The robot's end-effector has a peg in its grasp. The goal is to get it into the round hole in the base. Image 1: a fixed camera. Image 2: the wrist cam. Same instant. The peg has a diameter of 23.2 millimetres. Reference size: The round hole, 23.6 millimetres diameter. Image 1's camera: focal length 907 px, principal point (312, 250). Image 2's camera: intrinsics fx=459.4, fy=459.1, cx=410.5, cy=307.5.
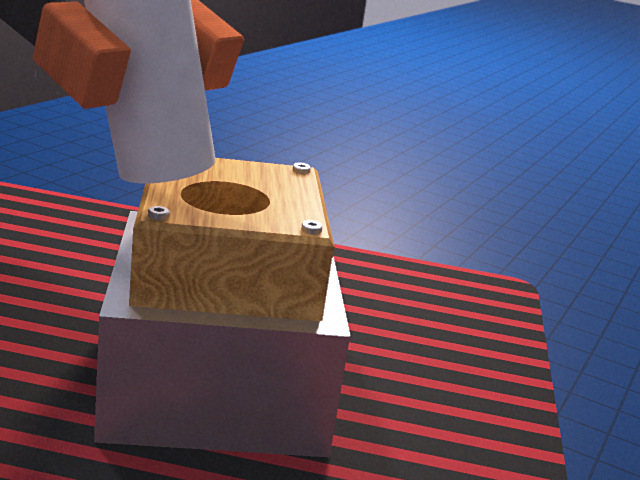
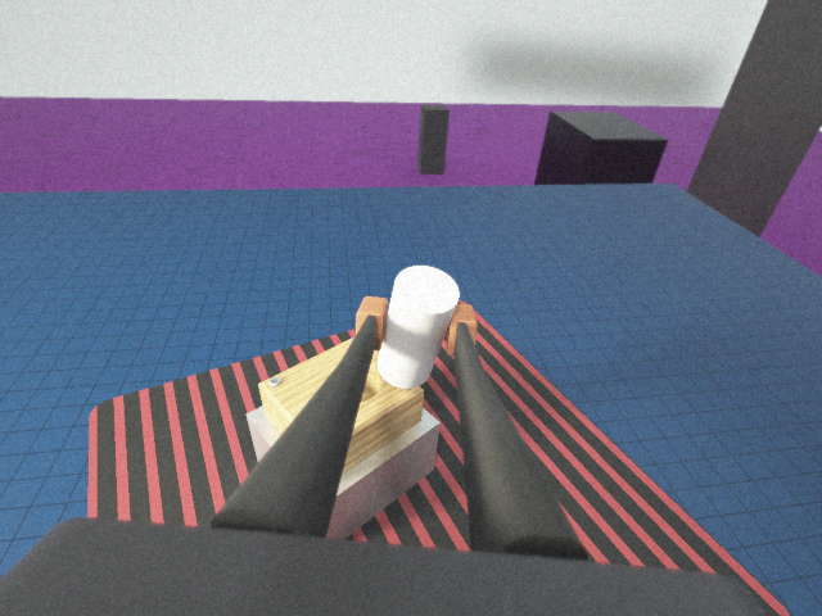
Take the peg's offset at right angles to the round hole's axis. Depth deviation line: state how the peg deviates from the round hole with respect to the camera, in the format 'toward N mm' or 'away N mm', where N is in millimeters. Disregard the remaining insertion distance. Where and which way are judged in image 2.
toward 1.7 mm

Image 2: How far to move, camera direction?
1.7 mm away from the camera.

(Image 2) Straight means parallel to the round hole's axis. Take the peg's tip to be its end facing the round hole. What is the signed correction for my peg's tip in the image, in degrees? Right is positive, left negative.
7°

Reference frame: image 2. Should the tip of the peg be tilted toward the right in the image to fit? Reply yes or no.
yes

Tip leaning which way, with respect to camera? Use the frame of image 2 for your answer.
Away from the camera.

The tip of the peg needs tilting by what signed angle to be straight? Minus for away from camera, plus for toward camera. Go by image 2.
+12°

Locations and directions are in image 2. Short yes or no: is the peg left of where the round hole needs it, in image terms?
No

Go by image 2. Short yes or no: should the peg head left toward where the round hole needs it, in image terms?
Yes

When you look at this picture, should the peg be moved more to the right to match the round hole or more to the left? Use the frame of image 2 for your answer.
left
